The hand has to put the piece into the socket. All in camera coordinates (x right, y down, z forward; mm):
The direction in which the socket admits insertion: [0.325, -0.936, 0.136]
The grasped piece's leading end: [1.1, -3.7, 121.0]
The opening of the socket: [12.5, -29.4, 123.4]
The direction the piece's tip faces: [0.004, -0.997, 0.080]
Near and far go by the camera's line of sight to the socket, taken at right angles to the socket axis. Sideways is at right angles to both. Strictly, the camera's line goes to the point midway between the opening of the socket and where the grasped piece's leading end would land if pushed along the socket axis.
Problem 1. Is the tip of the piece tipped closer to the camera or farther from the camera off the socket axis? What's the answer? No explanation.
closer

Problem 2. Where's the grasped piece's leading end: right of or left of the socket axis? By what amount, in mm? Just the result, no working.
2.3 mm left

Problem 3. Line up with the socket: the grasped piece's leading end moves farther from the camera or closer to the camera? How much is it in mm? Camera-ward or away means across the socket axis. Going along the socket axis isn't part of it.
1.4 mm closer

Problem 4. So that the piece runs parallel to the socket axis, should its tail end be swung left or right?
left
